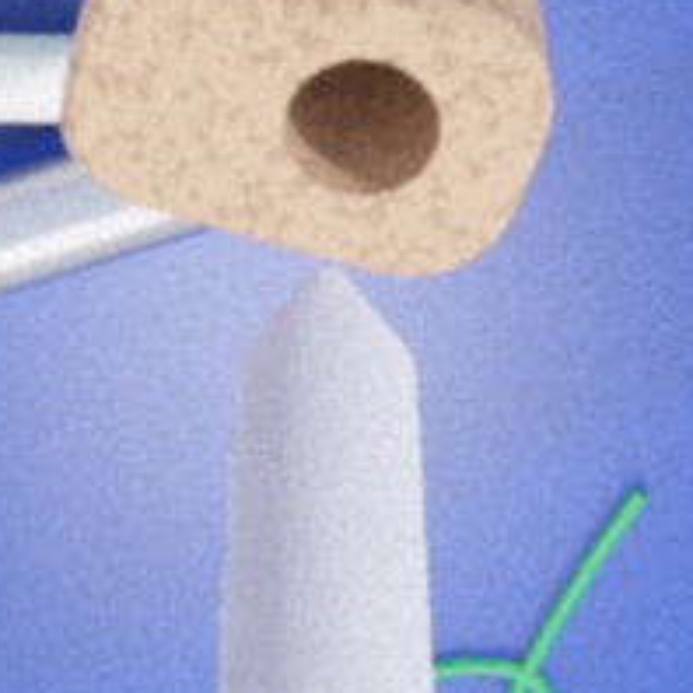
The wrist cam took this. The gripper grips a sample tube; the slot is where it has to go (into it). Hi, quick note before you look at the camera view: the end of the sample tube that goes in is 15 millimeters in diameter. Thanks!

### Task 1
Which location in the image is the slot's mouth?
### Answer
(362,129)
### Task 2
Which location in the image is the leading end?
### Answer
(325,283)
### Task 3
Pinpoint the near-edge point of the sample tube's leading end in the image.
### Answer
(325,266)
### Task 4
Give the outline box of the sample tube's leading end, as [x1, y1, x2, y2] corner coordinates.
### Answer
[304, 266, 346, 300]
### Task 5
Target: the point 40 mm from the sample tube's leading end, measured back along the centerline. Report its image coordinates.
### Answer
(324,615)
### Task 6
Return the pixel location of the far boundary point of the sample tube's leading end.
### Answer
(324,300)
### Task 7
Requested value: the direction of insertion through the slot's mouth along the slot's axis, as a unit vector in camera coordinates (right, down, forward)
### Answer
[0.01, -0.56, 0.83]
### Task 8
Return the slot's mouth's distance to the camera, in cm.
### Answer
19.9 cm
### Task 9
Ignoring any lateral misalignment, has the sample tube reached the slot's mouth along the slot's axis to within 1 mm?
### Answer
no
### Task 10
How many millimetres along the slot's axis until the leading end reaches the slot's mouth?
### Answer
24.9 mm
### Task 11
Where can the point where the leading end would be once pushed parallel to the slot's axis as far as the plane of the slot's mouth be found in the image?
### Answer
(331,141)
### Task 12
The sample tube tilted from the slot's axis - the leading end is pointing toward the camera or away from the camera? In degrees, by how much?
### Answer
toward, 3°
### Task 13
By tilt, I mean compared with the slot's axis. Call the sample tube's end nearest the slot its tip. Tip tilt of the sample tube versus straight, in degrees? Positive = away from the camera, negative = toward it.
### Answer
-3°
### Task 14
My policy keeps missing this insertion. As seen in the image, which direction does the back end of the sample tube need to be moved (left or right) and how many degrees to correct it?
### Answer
Left, 2 degrees
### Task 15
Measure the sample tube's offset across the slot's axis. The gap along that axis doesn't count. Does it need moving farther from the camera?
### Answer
No.
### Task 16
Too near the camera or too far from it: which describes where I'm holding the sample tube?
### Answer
Too far from it.
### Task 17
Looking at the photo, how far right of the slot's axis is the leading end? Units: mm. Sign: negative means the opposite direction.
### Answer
-2.9
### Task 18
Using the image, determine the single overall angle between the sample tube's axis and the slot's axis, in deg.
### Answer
3°
